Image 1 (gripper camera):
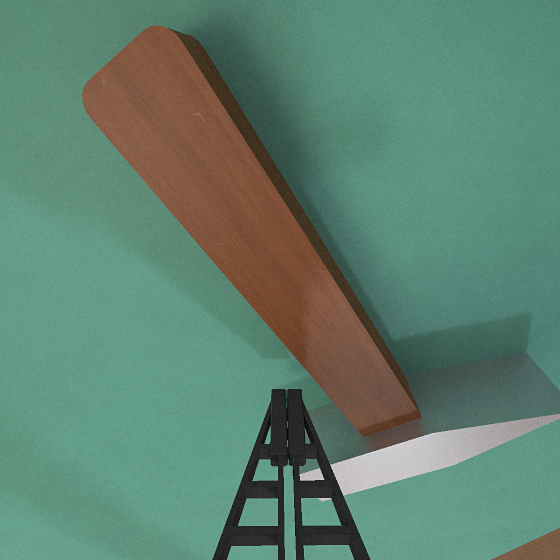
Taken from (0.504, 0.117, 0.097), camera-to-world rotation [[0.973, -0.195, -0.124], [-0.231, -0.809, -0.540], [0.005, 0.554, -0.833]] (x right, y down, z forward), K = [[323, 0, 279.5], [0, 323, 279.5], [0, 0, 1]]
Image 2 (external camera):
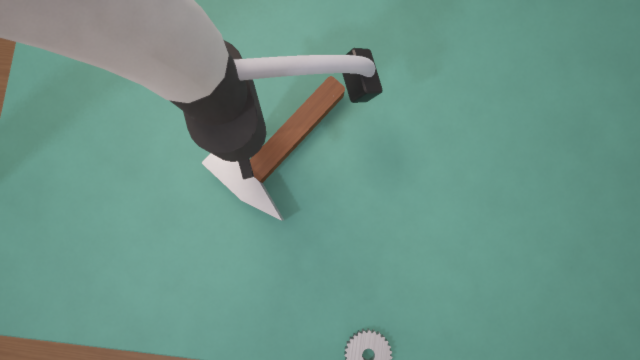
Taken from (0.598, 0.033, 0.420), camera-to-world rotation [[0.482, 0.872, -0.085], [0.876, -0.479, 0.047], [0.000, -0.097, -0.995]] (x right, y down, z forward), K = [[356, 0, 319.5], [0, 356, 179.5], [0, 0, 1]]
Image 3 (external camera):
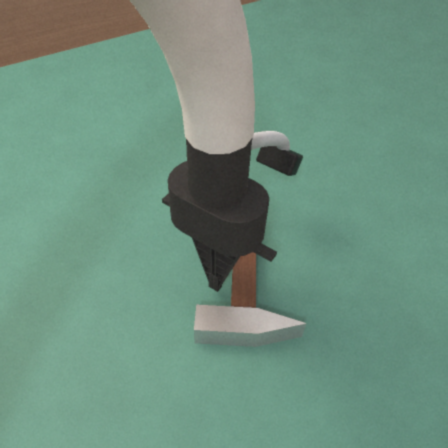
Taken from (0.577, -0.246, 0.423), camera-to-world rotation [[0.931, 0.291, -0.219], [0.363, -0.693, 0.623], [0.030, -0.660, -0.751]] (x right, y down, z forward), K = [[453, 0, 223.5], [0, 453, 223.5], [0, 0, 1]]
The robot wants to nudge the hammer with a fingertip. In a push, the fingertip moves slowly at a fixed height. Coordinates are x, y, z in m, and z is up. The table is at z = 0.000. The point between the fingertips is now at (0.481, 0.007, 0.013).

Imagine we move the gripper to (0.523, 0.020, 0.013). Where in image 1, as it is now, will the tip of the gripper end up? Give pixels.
(388, 356)

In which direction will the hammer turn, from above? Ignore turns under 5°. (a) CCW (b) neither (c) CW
c
